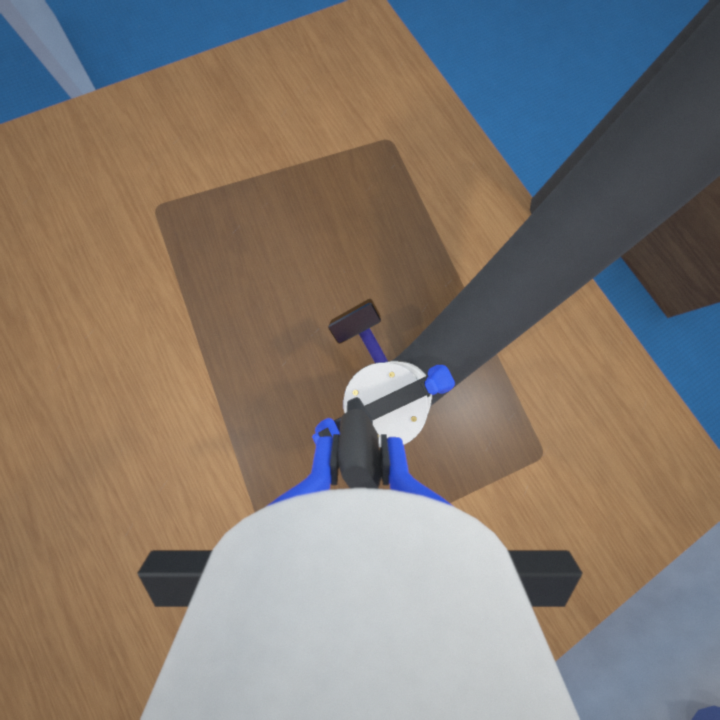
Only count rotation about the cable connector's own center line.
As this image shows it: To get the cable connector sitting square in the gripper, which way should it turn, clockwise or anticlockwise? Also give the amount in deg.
Clockwise, 27°
